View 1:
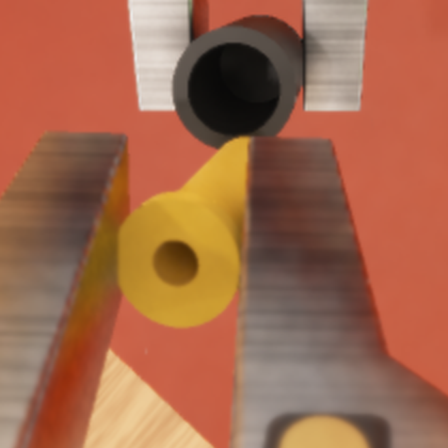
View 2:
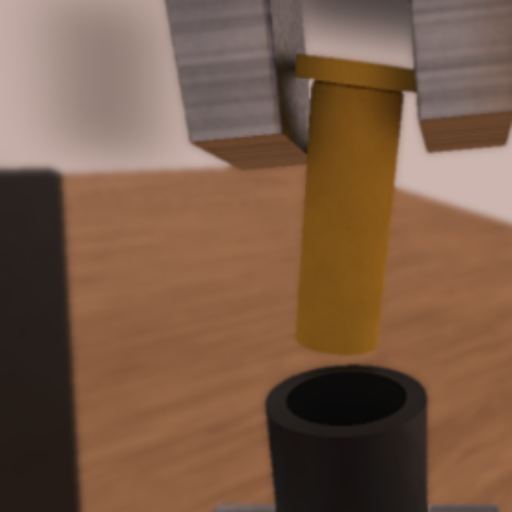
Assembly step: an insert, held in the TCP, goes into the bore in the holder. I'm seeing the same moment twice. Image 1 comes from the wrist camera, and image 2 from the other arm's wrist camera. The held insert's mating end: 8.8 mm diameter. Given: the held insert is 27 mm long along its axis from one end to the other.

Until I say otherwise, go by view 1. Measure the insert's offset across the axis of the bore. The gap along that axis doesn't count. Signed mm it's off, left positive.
-2 mm
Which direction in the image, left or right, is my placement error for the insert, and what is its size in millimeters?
Right, 2 mm
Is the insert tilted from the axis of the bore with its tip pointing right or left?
Right
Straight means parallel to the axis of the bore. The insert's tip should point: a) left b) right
a
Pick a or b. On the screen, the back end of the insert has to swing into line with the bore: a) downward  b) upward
b
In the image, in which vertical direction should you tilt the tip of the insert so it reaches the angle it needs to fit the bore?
Down
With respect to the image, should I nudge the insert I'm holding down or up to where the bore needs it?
up
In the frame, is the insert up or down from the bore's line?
It's down from the line in the frame.
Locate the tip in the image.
(247, 172)
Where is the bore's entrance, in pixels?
(233, 89)
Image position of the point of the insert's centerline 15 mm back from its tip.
(213, 215)
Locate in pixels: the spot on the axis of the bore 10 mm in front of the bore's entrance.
(222, 101)
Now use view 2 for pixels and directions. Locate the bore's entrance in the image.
(346, 396)
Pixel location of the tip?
(336, 341)
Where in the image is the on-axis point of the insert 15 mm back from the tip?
(348, 198)
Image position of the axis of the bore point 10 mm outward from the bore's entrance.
(341, 297)
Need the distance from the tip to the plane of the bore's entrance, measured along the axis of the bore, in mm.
2
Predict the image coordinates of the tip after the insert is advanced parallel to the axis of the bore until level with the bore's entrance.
(337, 356)
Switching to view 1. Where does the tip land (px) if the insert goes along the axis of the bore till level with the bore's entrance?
(249, 169)
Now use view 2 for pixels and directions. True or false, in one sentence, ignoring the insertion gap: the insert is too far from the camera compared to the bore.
True, it is too far from the camera.
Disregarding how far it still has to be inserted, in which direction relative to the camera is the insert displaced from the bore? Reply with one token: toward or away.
away
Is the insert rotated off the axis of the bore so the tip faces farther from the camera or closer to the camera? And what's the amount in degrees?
3 degrees closer
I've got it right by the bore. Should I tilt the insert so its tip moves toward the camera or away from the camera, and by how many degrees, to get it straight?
Tip away from the camera, 3°
